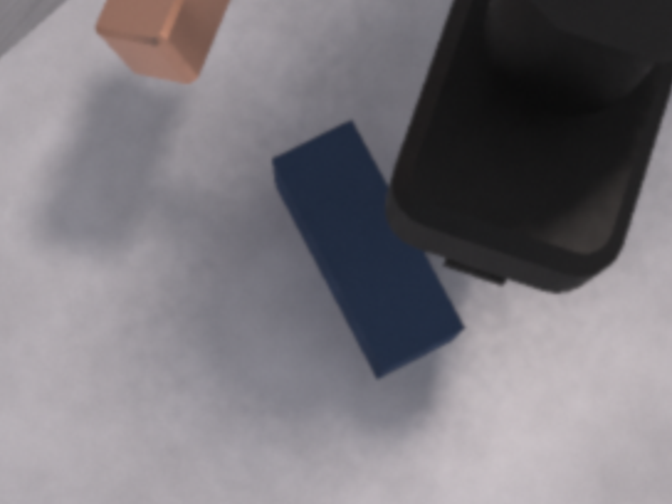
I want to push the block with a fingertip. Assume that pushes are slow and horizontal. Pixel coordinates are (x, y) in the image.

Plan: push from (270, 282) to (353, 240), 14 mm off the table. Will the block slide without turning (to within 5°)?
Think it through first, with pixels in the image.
In the image, it goes mostly right.
The center of mass is at (364, 253).
The push's line passes above the center of mass.
Pushing right, above the center of mass, turns it clockwise.
Answer: No
